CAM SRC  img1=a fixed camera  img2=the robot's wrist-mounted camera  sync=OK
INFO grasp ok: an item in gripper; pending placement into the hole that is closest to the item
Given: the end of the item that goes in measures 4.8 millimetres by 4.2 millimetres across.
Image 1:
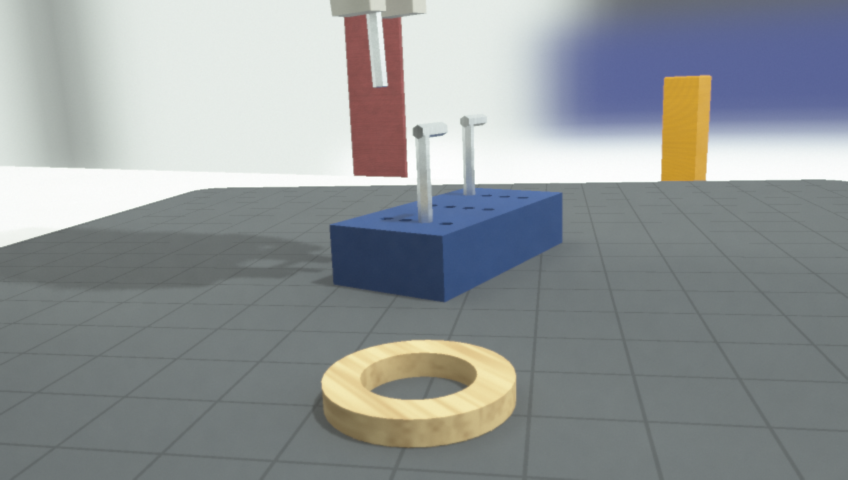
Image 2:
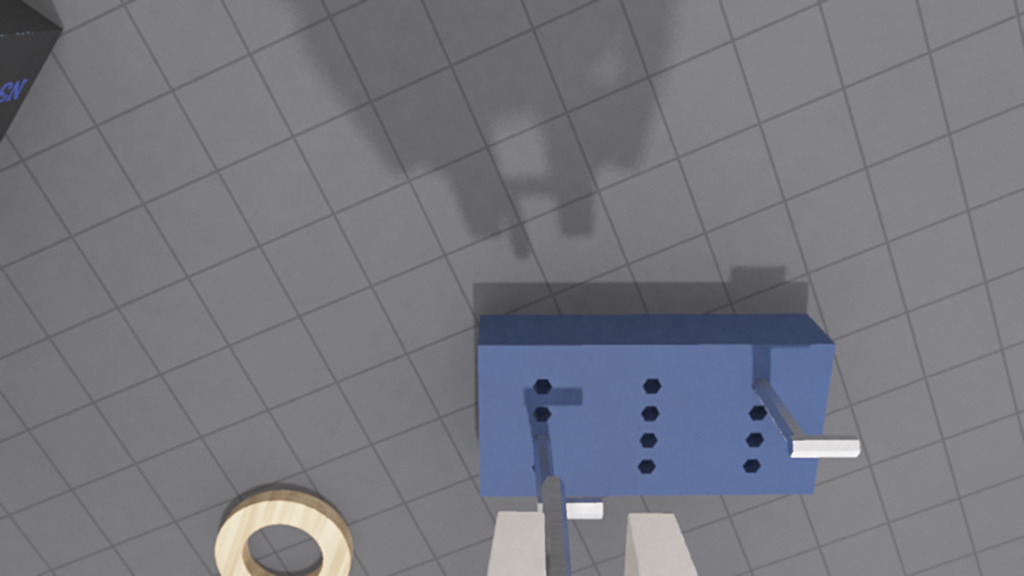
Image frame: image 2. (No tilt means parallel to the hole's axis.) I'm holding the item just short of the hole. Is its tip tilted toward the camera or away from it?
Away from the camera.
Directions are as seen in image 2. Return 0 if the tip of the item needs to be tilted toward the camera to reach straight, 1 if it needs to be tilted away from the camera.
0
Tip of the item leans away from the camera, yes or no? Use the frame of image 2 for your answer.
Yes
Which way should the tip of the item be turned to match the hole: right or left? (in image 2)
Left
